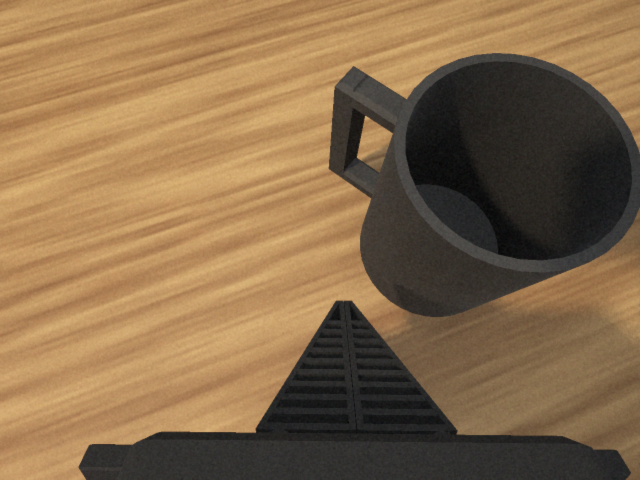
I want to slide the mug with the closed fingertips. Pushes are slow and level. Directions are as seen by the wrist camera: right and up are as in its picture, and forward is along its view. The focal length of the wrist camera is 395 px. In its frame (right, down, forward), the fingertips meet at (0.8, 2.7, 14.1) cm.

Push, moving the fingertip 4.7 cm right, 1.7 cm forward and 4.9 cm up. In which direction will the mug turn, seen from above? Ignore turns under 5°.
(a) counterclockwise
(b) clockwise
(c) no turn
c
